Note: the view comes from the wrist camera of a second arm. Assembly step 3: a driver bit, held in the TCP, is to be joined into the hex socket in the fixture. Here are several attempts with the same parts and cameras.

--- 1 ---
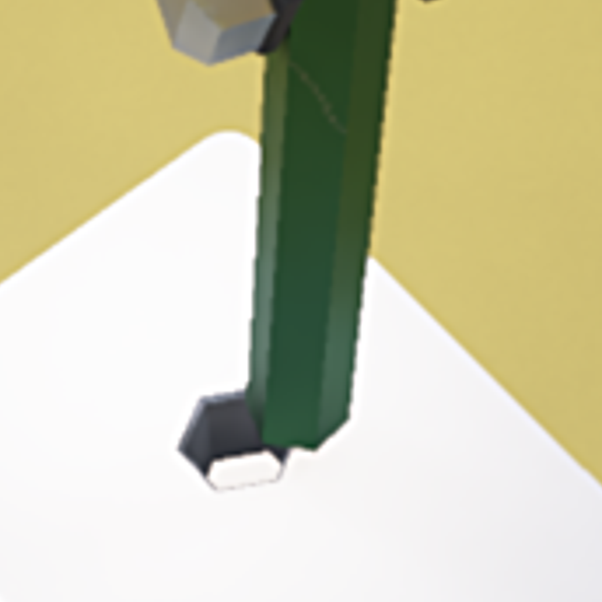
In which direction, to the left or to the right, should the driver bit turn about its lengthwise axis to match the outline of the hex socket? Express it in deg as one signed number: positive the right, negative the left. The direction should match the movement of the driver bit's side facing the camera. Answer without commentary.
20.0
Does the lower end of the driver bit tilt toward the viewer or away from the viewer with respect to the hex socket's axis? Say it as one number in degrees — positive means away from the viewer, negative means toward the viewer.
-4.5
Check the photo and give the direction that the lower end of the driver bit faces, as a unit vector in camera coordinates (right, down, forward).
[-0.09, 0.48, 0.87]

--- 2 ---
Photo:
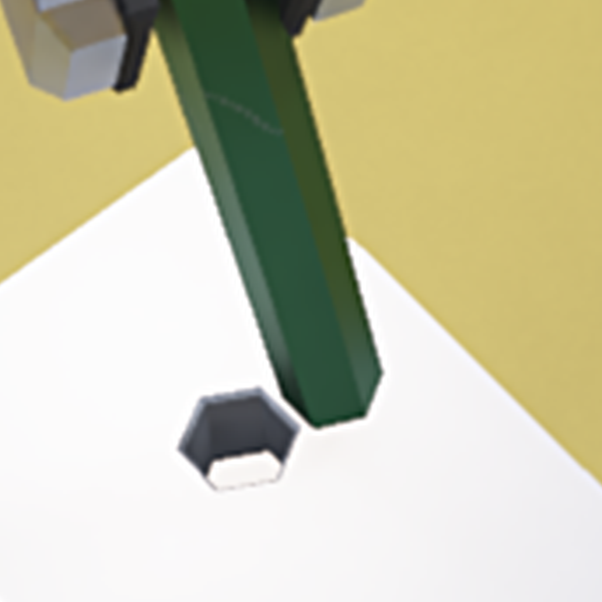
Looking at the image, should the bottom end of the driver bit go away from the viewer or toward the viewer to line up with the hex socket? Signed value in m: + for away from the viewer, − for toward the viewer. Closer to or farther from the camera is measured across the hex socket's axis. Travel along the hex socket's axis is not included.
-0.0011
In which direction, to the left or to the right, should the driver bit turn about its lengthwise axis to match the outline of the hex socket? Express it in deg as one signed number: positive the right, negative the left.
-0.3
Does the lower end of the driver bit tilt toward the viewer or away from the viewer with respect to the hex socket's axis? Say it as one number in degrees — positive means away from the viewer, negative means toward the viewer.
-1.4
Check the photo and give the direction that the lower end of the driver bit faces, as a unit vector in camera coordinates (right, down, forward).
[0.13, 0.40, 0.91]

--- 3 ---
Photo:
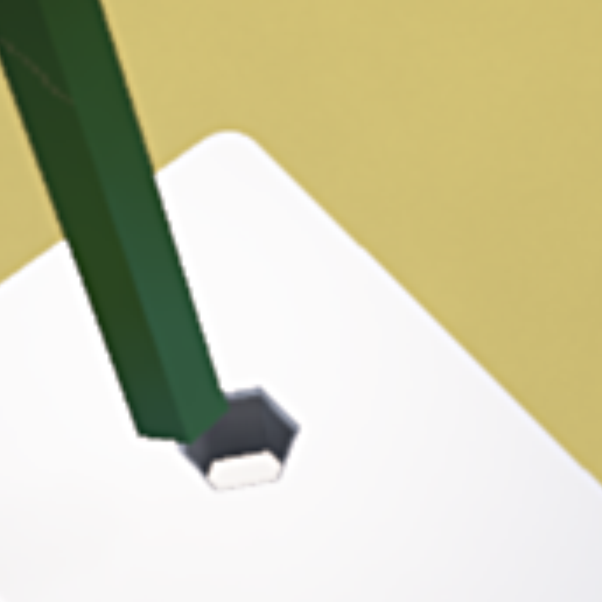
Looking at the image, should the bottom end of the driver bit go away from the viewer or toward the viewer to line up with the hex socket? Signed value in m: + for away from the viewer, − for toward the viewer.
0.0020
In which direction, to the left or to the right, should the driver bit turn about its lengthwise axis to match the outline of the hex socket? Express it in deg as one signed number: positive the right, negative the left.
23.5
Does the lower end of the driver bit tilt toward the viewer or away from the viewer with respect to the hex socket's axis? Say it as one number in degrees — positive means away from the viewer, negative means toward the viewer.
-7.5
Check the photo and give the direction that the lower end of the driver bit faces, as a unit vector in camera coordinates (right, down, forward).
[0.13, 0.49, 0.86]

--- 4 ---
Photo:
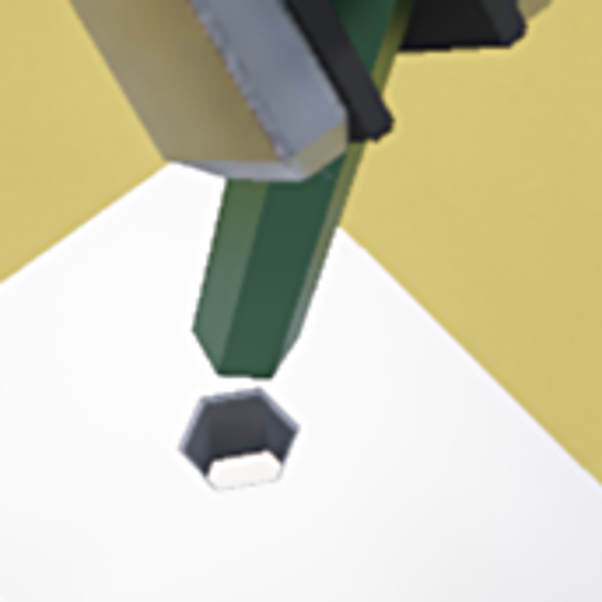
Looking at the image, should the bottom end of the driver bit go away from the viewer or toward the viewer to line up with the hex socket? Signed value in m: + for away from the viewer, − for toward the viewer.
-0.0009
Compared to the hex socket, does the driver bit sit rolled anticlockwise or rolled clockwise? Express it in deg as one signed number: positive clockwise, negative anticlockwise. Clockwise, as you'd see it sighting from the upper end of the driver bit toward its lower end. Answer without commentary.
10.1
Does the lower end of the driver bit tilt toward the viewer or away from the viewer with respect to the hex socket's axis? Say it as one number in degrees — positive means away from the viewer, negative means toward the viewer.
12.5
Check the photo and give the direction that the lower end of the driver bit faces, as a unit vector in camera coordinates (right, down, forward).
[-0.16, 0.21, 0.96]

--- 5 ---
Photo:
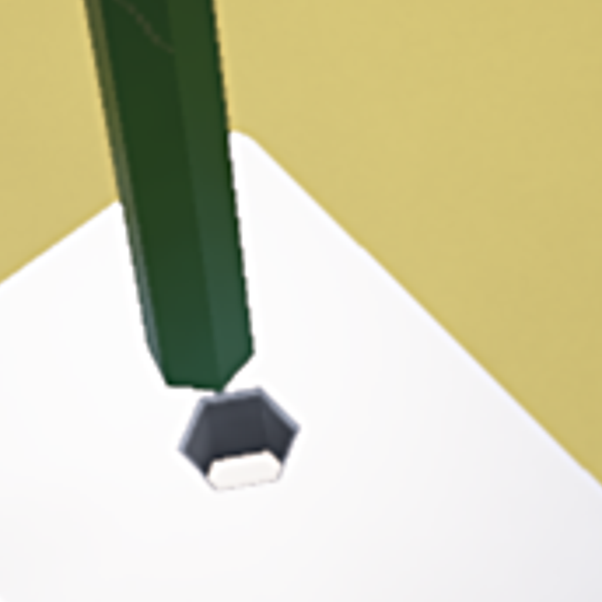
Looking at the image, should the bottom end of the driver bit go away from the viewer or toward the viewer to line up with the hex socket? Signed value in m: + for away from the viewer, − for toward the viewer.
0.0007
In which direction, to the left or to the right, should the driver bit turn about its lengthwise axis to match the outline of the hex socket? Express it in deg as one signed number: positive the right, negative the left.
16.6
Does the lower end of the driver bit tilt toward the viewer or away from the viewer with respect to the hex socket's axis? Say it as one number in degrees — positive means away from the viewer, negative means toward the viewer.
-4.0
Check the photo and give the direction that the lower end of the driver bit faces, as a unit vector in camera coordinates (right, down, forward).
[0.02, 0.46, 0.89]

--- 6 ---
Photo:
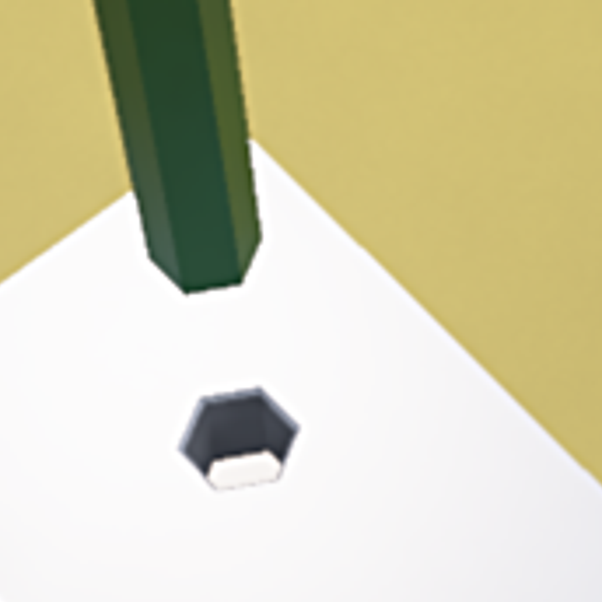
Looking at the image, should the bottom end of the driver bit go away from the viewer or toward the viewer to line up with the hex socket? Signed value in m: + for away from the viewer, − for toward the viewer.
0.0000
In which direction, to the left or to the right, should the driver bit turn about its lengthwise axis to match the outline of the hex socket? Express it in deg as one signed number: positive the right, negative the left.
0.0
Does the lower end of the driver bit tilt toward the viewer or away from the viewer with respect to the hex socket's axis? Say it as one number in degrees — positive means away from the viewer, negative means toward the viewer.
0.0
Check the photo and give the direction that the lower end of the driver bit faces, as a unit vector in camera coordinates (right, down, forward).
[0.03, 0.40, 0.92]

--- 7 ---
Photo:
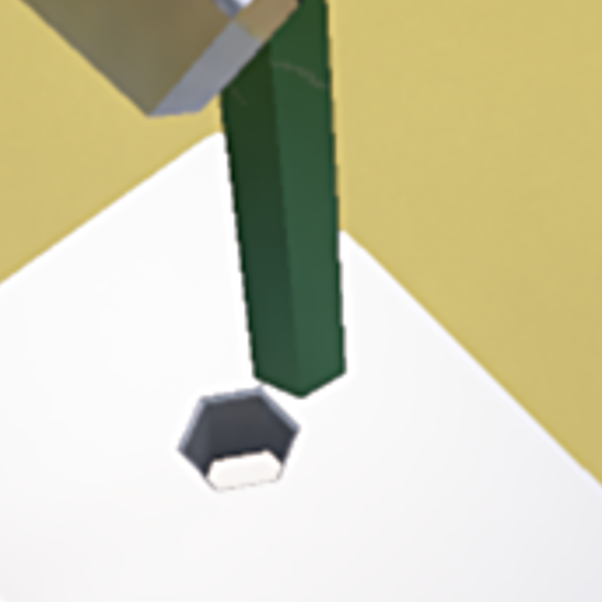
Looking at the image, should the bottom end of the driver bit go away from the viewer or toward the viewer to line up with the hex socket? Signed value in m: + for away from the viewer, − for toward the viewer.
-0.0002
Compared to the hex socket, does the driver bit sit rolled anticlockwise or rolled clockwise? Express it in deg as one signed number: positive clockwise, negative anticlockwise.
-23.2
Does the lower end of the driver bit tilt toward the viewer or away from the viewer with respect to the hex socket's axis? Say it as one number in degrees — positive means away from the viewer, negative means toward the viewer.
1.8
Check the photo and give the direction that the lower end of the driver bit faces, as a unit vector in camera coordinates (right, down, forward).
[0.00, 0.37, 0.93]

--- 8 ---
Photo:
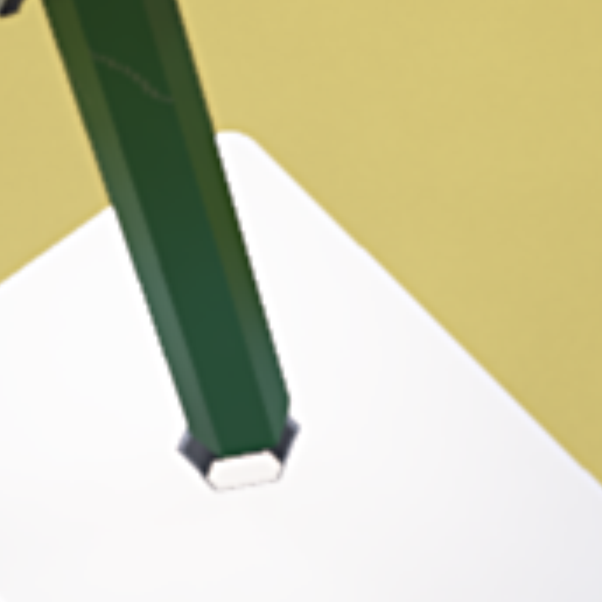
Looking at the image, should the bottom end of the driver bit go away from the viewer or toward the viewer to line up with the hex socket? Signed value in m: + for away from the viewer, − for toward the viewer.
0.0015
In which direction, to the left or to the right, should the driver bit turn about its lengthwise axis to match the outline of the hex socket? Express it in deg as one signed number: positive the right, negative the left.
-4.2
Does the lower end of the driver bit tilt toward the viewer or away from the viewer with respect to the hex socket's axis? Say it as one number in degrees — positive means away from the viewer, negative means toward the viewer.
-9.2
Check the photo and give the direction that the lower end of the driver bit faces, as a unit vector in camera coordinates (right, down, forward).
[0.14, 0.52, 0.84]
